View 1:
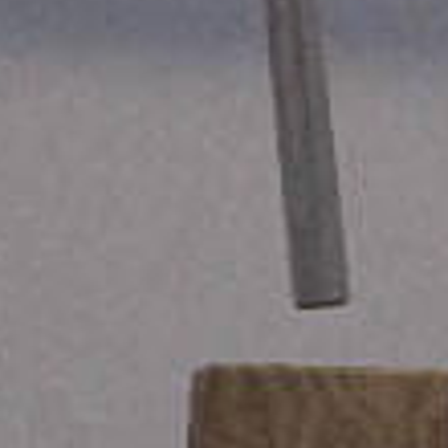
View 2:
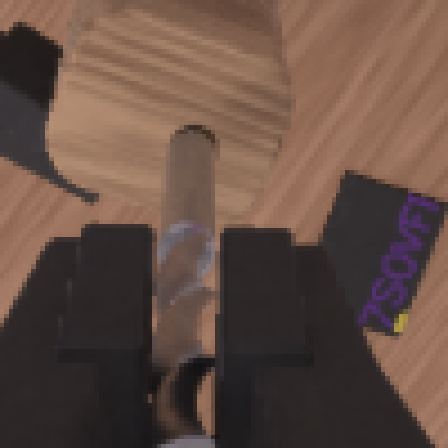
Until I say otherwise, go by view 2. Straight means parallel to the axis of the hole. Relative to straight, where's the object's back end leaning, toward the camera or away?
It's leaning toward the camera.
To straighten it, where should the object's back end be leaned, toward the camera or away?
It should be leaned away from the camera.
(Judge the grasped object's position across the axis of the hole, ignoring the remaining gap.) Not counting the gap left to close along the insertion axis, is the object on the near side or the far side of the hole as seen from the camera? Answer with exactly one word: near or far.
near
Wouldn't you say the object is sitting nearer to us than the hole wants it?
Yes
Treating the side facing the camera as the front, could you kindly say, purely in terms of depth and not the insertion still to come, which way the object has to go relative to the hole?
Toward the back
